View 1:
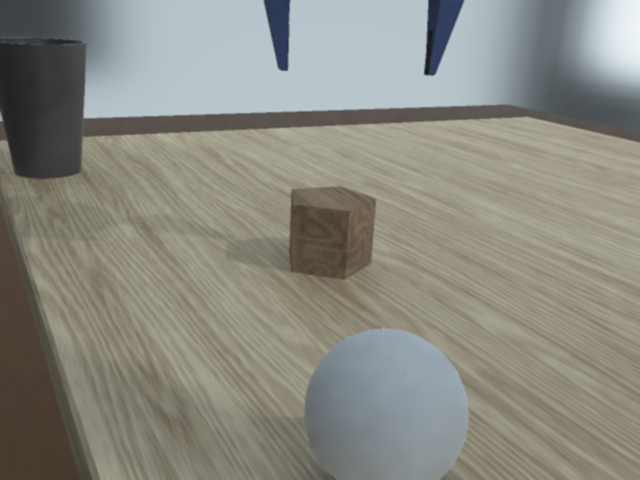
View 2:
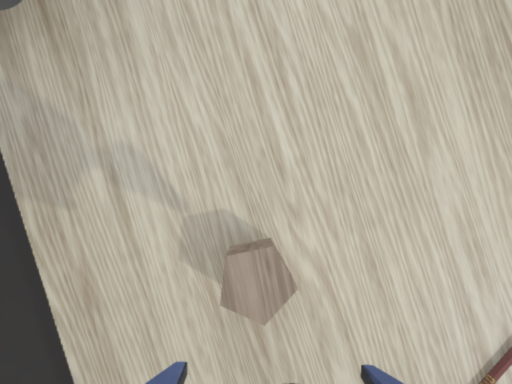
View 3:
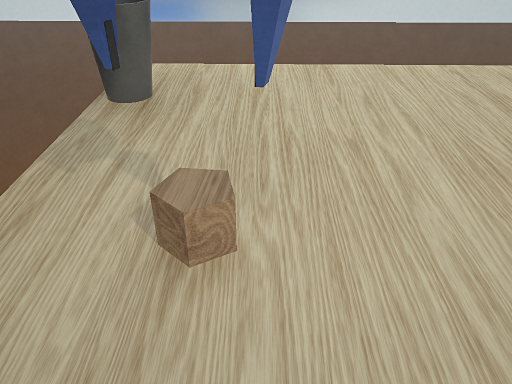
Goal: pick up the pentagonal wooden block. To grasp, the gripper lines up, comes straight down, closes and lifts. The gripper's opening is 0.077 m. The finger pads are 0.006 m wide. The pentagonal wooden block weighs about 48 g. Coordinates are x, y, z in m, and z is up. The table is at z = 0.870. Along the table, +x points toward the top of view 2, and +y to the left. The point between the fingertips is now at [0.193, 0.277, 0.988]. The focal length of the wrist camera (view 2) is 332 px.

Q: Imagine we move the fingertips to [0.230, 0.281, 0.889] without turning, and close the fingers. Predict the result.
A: It's held firmly, and lifts cleanly.

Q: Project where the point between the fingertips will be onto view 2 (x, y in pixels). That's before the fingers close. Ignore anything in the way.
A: [261, 247]
